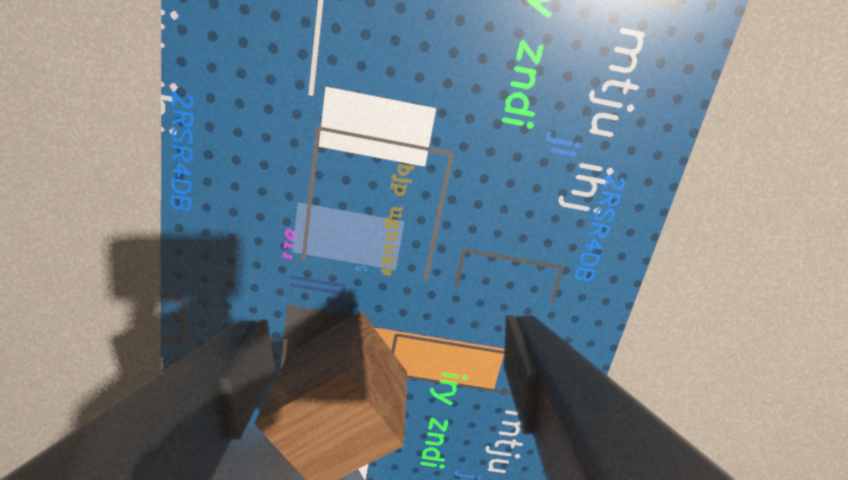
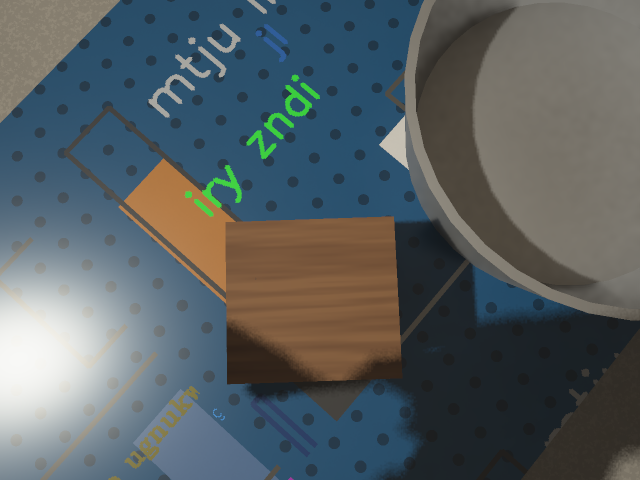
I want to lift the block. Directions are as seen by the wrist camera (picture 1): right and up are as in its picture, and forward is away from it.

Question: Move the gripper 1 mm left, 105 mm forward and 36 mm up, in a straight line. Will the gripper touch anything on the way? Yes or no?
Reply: No

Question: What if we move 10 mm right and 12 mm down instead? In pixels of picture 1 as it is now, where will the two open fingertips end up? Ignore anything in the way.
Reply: (311, 390) and (543, 386)

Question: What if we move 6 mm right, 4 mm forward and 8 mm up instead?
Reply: (299, 311) and (524, 307)
